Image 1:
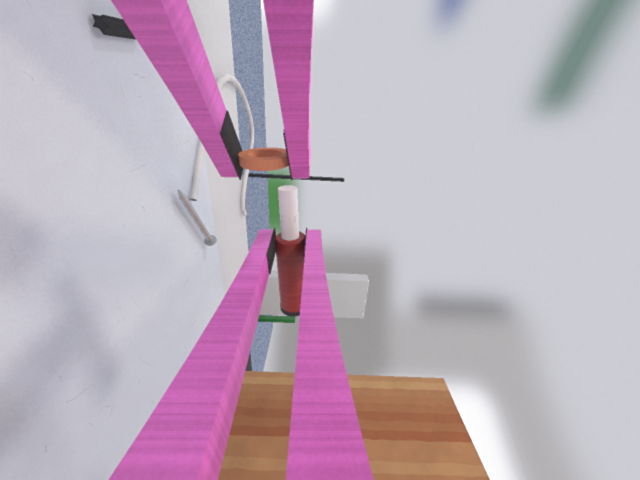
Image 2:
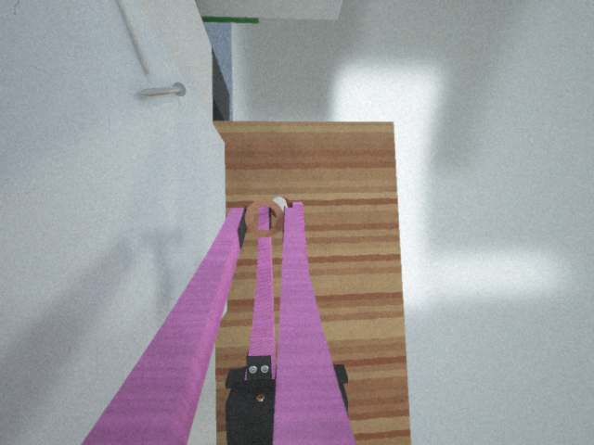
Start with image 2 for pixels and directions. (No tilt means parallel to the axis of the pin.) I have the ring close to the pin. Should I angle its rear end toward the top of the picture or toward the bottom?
Top
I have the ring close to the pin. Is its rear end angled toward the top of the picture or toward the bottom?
Bottom
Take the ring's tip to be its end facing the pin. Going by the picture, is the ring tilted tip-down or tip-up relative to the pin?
tip-up
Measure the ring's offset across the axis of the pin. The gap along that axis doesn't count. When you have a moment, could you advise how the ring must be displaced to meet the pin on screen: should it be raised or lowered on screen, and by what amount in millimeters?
Raised, 8.7 mm
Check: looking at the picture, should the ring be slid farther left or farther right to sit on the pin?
Farther right
